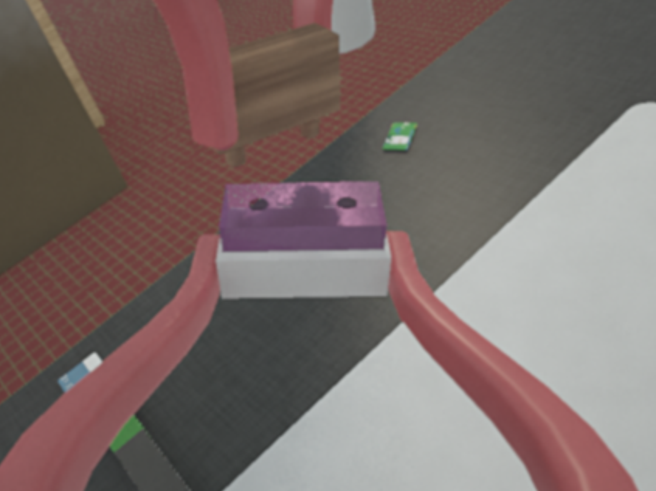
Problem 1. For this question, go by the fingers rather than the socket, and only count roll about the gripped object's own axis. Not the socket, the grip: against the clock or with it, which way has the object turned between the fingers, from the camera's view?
with

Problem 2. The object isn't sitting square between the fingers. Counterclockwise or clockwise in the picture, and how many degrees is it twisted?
Clockwise, 26°

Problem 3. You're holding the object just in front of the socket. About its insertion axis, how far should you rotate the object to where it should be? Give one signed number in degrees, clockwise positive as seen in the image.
+33°

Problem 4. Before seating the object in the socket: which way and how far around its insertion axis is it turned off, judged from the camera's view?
counterclockwise 33°

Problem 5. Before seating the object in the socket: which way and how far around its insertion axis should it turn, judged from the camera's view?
clockwise 33°

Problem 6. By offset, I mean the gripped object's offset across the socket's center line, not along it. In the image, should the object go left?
No

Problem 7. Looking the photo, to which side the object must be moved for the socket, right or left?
Right

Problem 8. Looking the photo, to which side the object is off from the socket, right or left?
Left

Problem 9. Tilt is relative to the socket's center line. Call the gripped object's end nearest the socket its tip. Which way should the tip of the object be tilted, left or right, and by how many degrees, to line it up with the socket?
Left, 2 degrees

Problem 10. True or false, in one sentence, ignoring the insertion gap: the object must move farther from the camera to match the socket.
False, it must not move farther from the camera.

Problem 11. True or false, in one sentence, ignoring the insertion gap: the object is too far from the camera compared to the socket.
True, it is too far from the camera.
